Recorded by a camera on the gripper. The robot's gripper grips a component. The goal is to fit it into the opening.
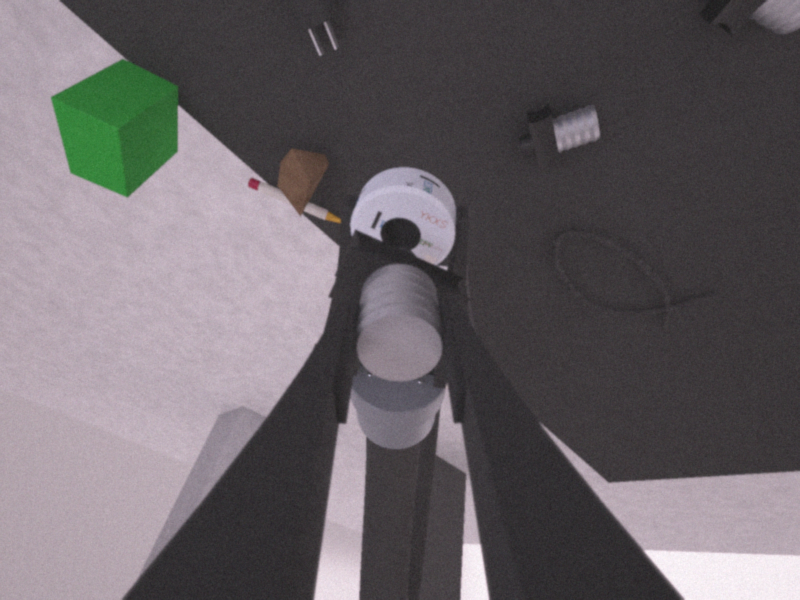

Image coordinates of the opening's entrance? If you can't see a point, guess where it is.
[400, 235]
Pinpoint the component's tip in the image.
[398, 264]
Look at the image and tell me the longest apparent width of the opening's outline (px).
41 px
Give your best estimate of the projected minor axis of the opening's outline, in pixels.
34 px
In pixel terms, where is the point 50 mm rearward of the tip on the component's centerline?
[399, 341]
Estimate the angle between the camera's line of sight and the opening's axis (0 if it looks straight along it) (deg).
36°
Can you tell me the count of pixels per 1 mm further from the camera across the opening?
1.9
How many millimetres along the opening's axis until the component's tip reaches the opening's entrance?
19 mm
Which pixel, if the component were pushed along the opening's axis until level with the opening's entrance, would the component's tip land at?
[404, 236]
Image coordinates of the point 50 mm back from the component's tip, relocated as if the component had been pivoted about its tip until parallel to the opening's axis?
[377, 368]
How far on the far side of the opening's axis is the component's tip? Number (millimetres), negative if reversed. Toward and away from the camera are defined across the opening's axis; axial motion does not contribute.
0
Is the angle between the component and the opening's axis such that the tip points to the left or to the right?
left
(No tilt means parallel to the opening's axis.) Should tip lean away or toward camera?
toward
